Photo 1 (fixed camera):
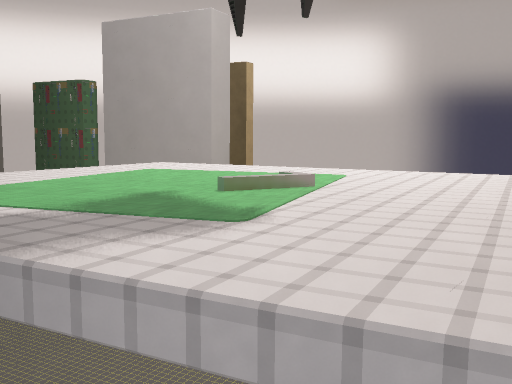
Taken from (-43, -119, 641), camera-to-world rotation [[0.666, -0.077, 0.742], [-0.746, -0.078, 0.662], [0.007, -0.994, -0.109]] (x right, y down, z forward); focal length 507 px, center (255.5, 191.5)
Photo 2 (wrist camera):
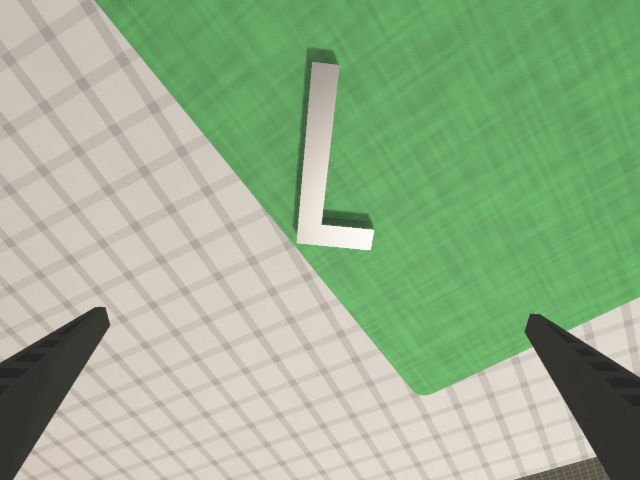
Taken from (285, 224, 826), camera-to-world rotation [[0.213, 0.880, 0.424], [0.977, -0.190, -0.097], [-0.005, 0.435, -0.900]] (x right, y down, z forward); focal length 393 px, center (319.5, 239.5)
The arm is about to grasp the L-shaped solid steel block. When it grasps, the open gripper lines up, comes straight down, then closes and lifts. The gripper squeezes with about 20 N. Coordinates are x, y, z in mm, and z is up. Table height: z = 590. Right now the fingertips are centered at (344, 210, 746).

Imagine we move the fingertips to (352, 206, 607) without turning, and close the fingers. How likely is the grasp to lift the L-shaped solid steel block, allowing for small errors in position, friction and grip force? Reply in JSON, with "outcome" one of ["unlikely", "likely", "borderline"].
{"outcome": "unlikely"}

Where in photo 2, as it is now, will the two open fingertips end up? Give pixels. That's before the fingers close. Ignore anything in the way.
(226, 181) and (406, 184)
